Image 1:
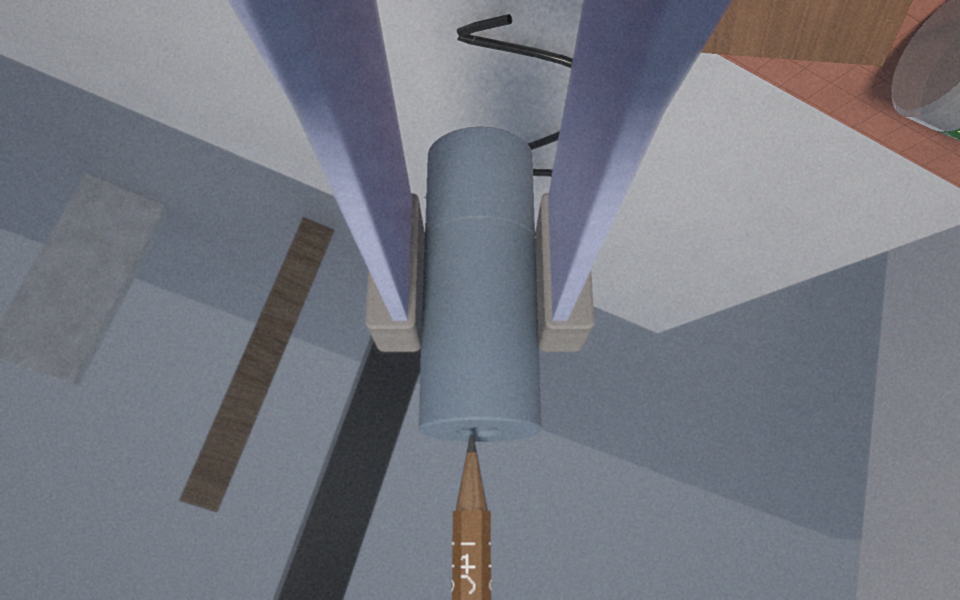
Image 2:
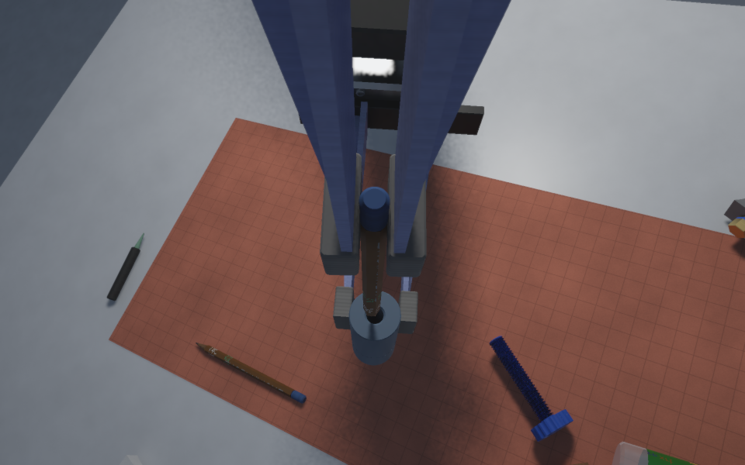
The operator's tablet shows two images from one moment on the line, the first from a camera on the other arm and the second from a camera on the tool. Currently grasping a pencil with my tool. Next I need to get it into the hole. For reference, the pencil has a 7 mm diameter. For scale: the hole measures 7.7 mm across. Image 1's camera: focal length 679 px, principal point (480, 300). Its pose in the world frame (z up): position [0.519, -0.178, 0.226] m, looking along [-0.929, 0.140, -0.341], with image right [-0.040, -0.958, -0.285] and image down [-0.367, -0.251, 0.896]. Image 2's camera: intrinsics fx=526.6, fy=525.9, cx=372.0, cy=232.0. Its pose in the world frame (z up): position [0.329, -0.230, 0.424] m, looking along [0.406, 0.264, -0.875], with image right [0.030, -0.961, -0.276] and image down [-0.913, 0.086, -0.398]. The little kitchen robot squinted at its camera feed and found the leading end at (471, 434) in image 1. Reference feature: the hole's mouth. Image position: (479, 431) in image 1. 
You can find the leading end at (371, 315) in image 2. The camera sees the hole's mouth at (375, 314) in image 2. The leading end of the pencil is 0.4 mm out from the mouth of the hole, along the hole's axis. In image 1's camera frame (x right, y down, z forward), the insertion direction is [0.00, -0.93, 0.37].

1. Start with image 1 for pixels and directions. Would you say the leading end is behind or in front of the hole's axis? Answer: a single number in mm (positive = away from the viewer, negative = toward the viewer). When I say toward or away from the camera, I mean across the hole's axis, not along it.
0.6
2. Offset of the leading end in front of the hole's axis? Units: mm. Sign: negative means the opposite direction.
-0.6
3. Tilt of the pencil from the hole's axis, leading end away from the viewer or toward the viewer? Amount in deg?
toward, 2.9 degrees
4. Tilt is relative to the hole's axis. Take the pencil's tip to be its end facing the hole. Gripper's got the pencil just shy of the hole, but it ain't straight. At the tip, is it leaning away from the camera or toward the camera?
Toward
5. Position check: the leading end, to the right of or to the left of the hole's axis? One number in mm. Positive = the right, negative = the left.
-1.5
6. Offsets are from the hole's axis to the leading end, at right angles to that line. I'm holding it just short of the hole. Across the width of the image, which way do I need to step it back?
To the right.
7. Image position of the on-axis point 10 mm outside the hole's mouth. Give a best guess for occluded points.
(479, 486)
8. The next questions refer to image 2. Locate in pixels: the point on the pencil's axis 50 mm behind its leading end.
(372, 285)
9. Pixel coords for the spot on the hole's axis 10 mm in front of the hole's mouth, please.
(375, 308)
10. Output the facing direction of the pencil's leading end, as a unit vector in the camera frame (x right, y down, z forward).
[-0.01, 0.36, 0.93]
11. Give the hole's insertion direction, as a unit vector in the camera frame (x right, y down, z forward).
[-0.01, 0.41, 0.91]
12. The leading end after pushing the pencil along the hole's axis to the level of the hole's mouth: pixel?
(371, 315)
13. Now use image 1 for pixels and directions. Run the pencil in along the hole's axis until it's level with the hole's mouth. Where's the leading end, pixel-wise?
(471, 432)
